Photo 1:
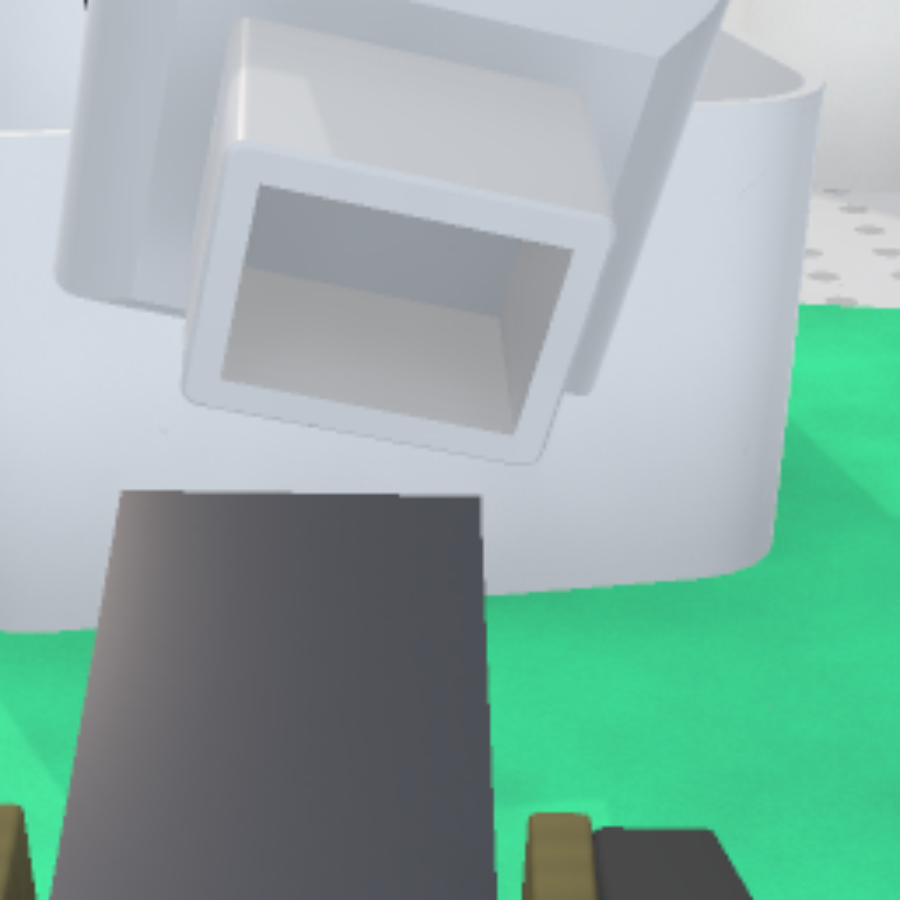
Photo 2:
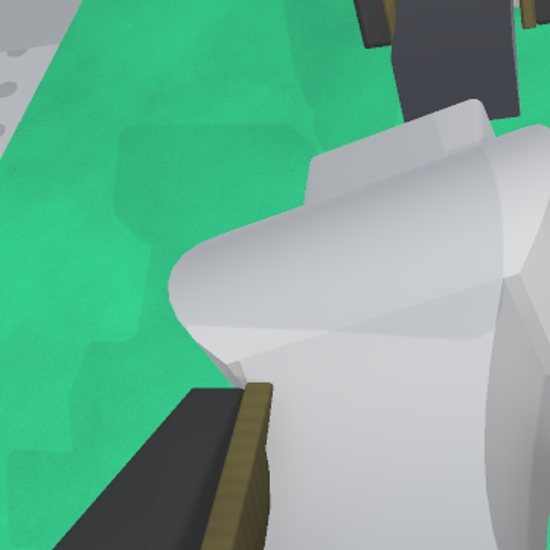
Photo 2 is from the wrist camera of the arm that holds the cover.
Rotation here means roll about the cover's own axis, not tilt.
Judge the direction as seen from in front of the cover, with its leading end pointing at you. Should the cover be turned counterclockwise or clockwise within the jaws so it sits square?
Counterclockwise
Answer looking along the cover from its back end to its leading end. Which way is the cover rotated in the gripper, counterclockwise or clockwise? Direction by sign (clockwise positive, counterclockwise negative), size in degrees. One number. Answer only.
-21
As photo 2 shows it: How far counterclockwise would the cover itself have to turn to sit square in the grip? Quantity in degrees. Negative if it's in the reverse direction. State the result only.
-21
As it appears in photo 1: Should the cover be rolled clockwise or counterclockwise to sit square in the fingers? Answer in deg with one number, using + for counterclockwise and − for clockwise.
21
